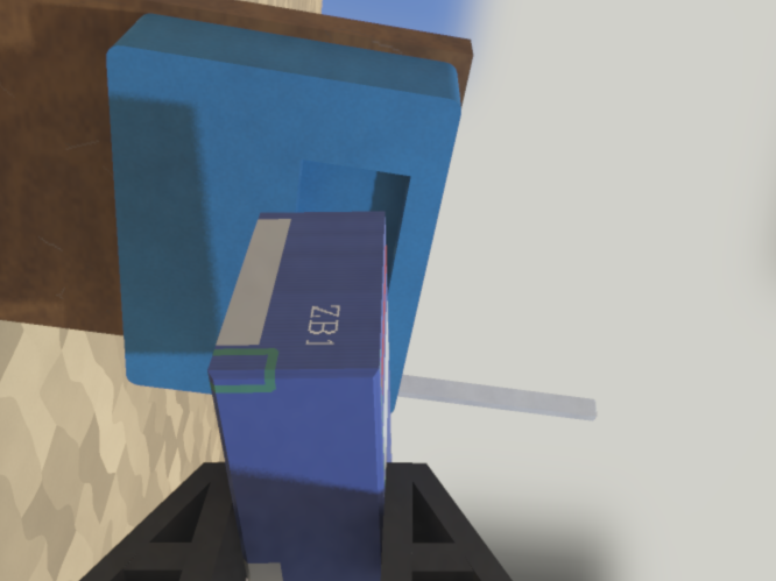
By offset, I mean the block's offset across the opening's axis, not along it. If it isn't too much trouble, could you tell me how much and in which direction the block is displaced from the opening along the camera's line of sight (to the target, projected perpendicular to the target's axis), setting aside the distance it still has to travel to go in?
10 mm toward the camera

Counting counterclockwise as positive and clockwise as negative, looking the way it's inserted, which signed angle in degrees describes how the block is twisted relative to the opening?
10°

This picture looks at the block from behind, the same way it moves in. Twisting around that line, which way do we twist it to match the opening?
Clockwise.

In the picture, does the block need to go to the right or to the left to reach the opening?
It needs to go to the left.

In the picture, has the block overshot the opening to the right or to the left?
It has overshot to the right.

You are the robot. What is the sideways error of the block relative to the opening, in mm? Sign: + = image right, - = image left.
+1 mm

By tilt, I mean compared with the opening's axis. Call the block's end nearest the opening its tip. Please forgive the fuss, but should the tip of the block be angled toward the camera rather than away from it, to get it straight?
Yes
